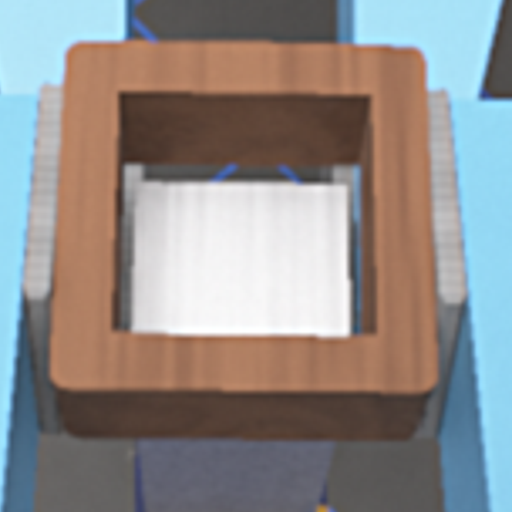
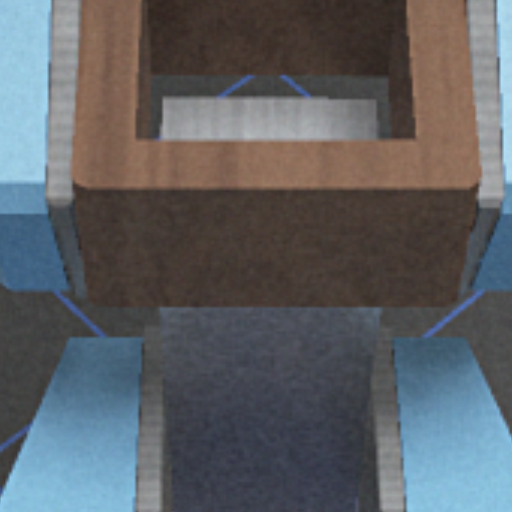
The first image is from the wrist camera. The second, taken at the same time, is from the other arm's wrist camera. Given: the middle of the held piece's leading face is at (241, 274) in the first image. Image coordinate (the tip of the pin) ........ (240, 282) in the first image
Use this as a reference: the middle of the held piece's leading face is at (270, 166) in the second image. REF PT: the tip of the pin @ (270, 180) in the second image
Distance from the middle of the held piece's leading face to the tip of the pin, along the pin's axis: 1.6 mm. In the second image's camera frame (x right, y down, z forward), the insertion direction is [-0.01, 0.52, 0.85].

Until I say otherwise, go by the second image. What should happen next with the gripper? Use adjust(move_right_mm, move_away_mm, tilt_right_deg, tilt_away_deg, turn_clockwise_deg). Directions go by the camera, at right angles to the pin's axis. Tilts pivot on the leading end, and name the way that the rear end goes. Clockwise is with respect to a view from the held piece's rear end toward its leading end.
adjust(0.0, 0.0, 0, 0, 0)
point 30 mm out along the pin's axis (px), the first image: (251, 106)
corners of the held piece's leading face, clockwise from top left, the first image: (75, 117), (407, 121), (417, 443), (62, 439)
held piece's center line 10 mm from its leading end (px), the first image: (244, 223)
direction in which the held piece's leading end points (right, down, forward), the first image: [-0.02, 0.37, 0.93]
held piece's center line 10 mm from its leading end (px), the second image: (273, 65)
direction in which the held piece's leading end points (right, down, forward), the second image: [-0.01, 0.52, 0.85]
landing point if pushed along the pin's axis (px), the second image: (270, 180)
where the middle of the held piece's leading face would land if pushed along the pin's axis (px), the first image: (240, 282)

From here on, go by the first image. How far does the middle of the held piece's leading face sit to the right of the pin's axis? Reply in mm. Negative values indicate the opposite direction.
0
